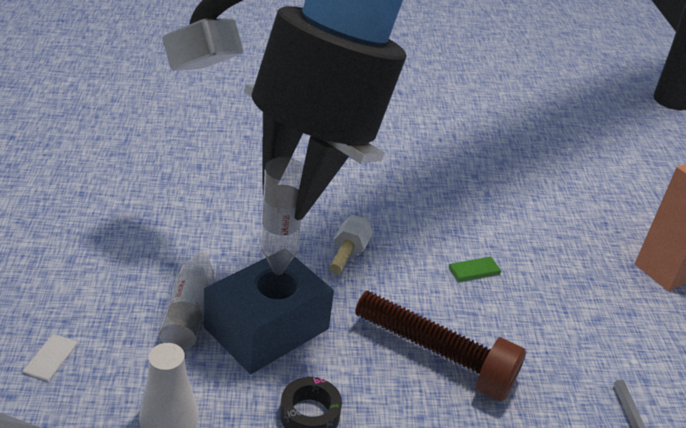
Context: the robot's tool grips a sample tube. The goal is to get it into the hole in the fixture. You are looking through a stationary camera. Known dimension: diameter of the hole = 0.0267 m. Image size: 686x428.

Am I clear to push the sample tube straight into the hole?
Yes. It's lined up and straight, so slide it straight in.
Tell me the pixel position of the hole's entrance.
(277,283)
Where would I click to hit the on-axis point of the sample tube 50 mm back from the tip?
(282,212)
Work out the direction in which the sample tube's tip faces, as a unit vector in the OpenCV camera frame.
[-0.10, 0.77, 0.63]
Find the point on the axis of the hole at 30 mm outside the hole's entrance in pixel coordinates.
(279,249)
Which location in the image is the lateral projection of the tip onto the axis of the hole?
(278,271)
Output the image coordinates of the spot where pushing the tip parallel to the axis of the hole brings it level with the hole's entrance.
(277,283)
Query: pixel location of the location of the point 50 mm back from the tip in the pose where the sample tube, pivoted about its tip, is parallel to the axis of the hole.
(282,212)
